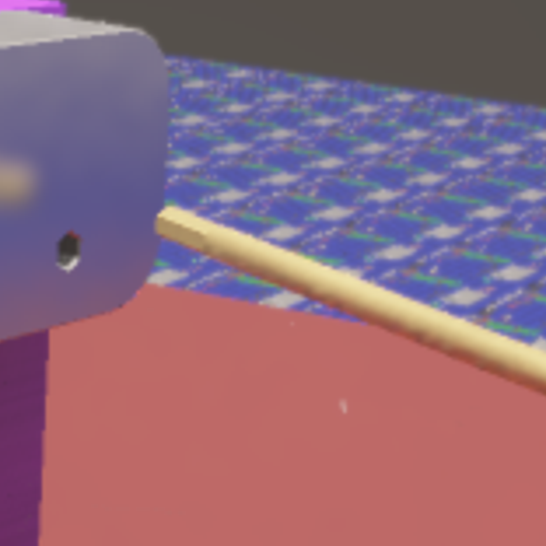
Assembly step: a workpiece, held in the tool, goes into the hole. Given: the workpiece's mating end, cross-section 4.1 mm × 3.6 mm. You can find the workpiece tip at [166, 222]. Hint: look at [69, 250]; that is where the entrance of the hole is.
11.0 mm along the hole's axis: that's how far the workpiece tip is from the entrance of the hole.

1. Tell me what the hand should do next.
Tilt the workpiece's back end 6° toward the top of the picture and 15° away from the viewer, pivoting on its tip. Twist it 2° anticlockwise, as seen from its back end. Shift the workpiece 6.1 mm toward the bottom of the picture and 3.4 mm toward the viewer. Then slide it straight in.
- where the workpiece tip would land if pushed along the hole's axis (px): [96, 206]
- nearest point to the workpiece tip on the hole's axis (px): [139, 267]
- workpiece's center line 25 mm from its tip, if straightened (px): [337, 259]
